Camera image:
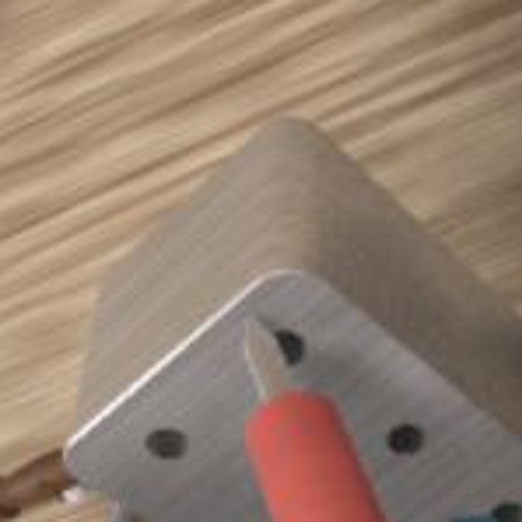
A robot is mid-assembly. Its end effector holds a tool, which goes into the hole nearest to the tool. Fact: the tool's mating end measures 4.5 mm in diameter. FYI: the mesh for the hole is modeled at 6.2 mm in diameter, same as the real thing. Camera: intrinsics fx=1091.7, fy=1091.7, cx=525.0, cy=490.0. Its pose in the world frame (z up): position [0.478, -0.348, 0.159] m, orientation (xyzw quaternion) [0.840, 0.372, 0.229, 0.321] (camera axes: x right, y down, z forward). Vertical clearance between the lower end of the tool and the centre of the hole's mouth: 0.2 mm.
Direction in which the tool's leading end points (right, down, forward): [-0.38, -0.65, 0.65]
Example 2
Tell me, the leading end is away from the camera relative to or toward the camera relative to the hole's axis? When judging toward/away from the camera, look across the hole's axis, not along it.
Toward
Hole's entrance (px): (284, 349)
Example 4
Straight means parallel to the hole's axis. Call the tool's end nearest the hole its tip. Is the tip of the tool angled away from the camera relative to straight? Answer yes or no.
yes
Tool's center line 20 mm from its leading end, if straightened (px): (245, 417)
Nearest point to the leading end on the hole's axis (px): (284, 350)
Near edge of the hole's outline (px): (285, 331)
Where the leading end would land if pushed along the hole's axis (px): (249, 316)
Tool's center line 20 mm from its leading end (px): (285, 407)
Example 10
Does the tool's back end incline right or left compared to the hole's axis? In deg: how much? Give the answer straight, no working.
14 degrees right
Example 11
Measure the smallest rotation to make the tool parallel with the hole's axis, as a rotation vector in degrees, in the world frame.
[12, -8, 0]
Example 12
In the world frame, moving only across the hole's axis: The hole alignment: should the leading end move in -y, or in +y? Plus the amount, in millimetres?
0.8 mm -y
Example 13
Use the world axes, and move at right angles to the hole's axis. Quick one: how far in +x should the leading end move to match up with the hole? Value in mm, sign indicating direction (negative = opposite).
6.9
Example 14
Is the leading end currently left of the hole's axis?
Yes
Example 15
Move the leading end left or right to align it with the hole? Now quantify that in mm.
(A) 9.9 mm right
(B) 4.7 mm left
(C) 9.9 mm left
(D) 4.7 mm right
D
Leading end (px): (249, 317)
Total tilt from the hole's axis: 14 degrees
